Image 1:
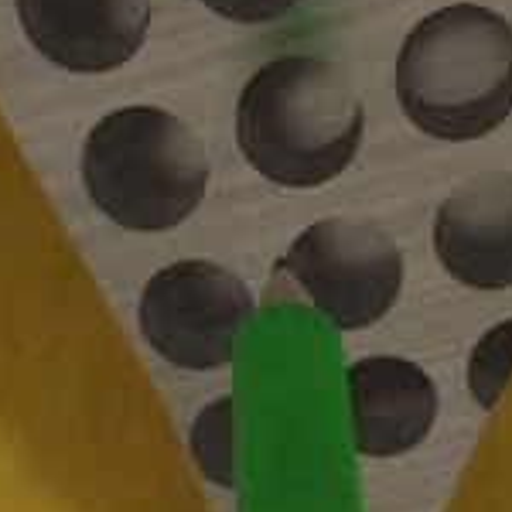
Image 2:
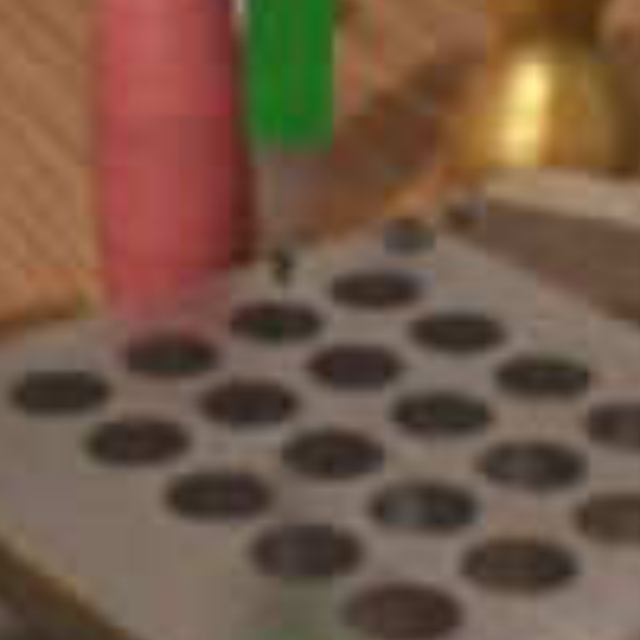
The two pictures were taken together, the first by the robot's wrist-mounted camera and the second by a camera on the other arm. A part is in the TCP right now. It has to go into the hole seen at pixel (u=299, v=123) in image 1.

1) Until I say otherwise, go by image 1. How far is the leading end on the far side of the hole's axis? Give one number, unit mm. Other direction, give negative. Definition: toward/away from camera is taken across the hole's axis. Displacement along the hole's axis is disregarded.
8
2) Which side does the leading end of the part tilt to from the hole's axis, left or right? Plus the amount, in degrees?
left, 2 degrees
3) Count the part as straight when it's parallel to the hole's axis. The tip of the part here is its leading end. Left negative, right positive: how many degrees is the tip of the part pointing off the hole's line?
-2°
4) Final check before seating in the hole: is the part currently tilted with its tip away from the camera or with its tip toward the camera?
It is tilted with its tip 2° away from the camera.
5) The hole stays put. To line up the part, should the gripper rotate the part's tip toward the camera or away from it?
Rotate the tip 2° toward the camera.
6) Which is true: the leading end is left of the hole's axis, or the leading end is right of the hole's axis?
left
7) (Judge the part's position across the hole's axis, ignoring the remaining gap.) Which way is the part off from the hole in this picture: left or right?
left
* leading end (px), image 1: (280, 261)
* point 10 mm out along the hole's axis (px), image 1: (299, 172)
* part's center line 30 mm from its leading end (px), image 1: (293, 439)
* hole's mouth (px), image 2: (355, 367)
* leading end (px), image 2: (281, 286)
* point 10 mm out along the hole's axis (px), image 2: (356, 278)
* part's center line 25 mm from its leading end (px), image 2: (288, 46)
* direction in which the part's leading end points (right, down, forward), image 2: [-0.05, 0.76, 0.64]
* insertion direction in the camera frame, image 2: [-0.01, 0.78, 0.63]
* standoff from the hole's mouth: 10 mm
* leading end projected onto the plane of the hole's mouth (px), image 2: (283, 372)
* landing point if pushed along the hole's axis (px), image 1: (281, 211)
